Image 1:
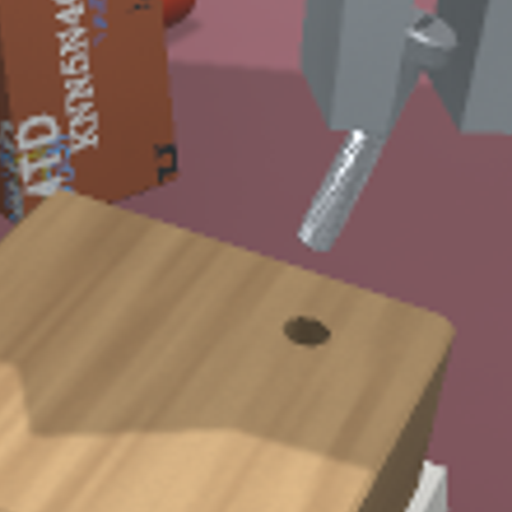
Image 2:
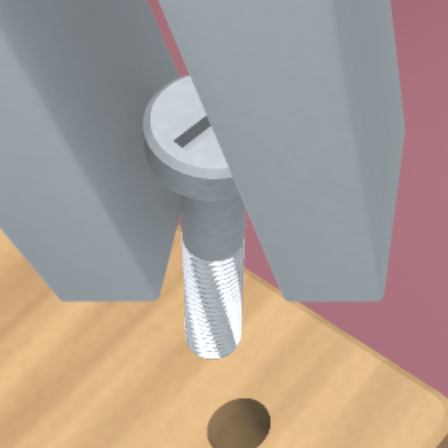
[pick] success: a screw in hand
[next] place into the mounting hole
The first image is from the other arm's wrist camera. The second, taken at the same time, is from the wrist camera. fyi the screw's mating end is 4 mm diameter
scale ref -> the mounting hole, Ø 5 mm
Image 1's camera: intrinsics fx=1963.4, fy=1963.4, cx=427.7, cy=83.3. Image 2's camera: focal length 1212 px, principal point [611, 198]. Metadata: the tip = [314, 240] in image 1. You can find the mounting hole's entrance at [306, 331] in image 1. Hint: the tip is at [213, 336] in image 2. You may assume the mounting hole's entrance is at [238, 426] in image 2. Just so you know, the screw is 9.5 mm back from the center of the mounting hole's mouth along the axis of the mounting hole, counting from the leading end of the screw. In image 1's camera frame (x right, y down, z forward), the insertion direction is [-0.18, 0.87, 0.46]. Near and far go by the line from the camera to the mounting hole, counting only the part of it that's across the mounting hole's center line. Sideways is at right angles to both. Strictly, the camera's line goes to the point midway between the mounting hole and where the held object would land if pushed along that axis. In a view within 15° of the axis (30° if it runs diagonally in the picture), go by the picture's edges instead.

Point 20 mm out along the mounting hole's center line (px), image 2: [163, 297]
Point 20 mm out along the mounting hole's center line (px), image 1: [337, 169]
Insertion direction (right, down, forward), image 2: [0.00, 0.58, 0.81]
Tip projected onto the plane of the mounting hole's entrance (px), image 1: [300, 315]
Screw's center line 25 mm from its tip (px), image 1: [416, 39]

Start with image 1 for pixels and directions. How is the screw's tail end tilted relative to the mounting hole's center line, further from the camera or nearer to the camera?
Further

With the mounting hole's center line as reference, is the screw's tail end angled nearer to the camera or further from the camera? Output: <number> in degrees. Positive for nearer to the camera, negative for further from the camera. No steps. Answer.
-4

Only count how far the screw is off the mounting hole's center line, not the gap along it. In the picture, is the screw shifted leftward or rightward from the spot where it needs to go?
It's shifted leftward.

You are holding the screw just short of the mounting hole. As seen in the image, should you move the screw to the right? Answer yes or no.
Yes
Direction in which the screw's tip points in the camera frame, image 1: [-0.43, 0.83, 0.37]

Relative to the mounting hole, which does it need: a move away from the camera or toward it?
toward

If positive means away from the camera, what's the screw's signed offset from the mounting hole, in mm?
+2.7 mm
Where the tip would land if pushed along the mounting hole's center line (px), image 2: [245, 394]
